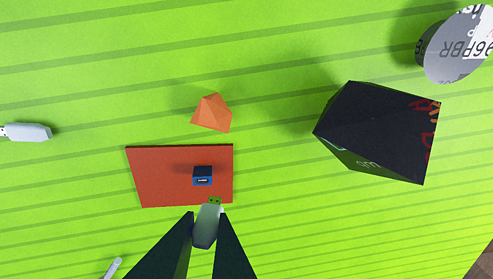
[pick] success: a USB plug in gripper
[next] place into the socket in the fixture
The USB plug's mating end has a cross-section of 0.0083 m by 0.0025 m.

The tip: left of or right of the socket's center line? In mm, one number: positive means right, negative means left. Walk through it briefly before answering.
Tip at (215, 197), socket at (202, 181)
Gap along the axis ≈ 34.2 mm
Pushed straight in, it lands at (216, 164)
Its miss has a component of 12.9 px right
Scale that way ≈ 1.32 px/mm
Offset = 12.9 / 1.32 = 9.8 mm
Answer: 9.8
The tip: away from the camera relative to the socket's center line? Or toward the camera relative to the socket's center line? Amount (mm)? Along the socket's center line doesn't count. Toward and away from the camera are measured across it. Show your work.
Tip at (215, 197), socket at (202, 181)
Gap along the axis ≈ 34.2 mm
Pushed straight in, it lands at (216, 164)
Its miss has a component of 17.6 px toward the camera
Scale that way ≈ 1.03 px/mm
Offset = 17.6 / 1.03 = 17.1 mm
Answer: toward, 17.1 mm
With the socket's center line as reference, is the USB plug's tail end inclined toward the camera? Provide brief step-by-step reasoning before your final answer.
If it were straight, the USB plug would be seen about 45° from end-on
It's seen about 56° from end-on
Its tail end leans 56 - 45 = 11° away from the camera, so its tip points toward the camera
Answer: no
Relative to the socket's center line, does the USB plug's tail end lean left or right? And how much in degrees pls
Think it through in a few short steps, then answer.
Tip at (215, 197)
30 mm back along its center line: (200, 246)
If it were straight, that would be at (214, 242)
The difference has a component of 13.3 px left
At about 2.05 px/mm, that's 13.3 / 2.05 = 6.5 mm
Its tail end leans asin(6.5 / 30) = 13° that way, so its tip points right
Answer: left, 13 degrees
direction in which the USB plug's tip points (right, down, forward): [0.14, -0.62, 0.77]
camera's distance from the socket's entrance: 17.2 cm
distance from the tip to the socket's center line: 19.6 mm
